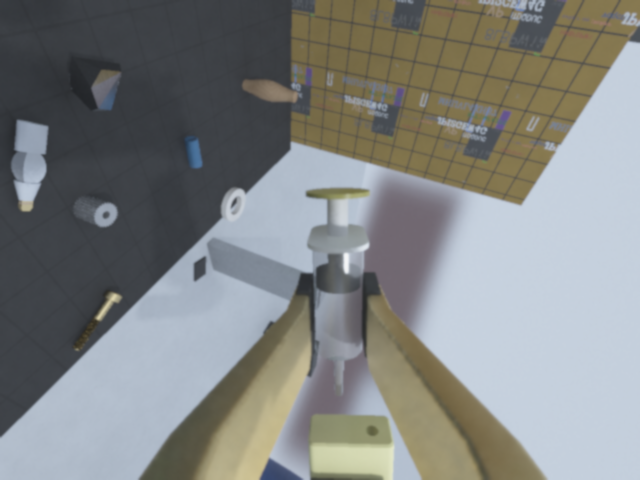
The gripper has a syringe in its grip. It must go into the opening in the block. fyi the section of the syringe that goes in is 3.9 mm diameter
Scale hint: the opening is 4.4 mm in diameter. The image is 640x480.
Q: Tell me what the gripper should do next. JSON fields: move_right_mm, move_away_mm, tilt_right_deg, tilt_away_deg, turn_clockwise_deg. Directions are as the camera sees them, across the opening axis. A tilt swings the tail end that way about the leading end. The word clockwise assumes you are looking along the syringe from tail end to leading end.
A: {"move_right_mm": 12.3, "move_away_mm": -15.9, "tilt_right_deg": 0, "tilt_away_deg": 0, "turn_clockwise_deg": 0}
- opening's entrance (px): (372,430)
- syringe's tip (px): (338,393)
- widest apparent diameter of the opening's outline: 13 px
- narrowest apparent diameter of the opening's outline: 10 px
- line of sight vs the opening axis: 45°
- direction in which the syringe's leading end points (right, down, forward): [0.02, 0.97, 0.25]
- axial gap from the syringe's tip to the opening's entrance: 1 mm
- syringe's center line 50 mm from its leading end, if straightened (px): (337,275)
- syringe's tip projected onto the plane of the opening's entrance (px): (338,395)
